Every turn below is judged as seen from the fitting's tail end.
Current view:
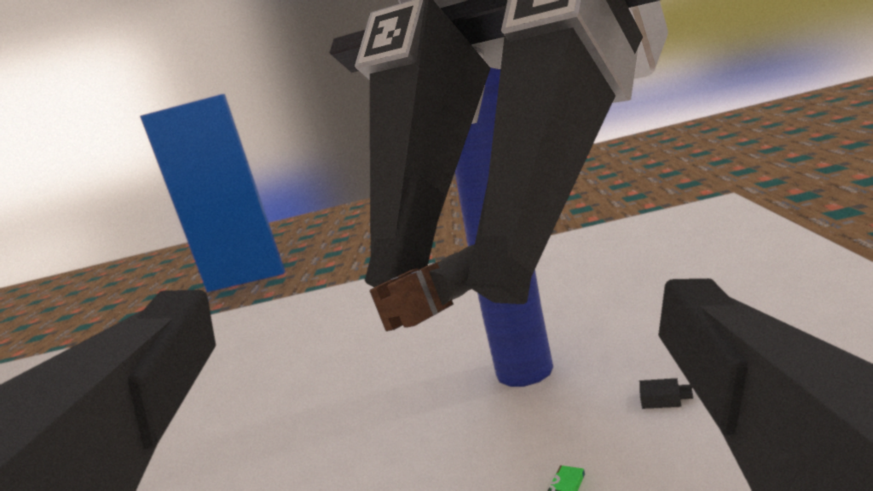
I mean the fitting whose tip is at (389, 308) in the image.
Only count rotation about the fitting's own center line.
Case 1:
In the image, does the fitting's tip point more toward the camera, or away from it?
toward
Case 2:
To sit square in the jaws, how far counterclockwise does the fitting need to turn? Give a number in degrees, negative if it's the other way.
15
